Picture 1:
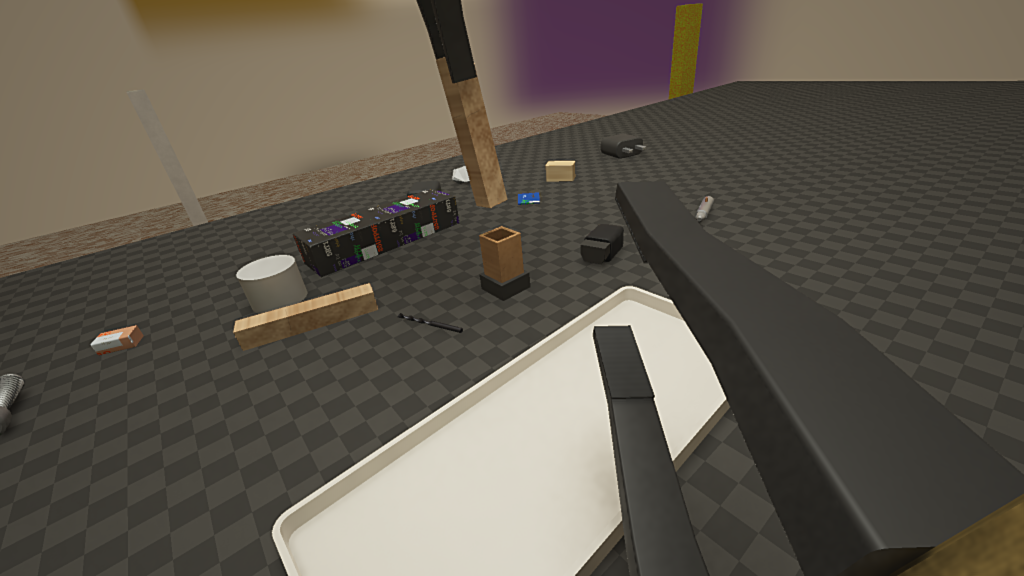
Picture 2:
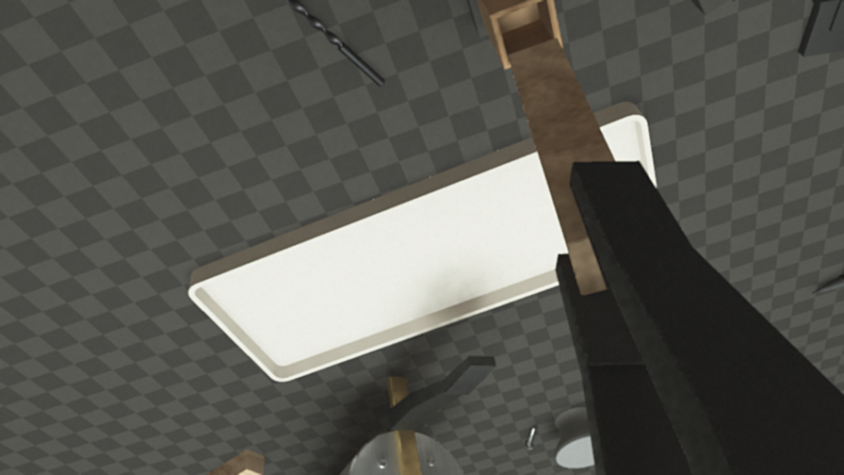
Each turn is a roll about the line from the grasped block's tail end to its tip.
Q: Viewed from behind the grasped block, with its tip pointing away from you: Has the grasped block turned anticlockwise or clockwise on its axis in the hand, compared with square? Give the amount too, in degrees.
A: Anticlockwise, 19.8°
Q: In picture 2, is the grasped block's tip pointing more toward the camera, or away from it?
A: Away
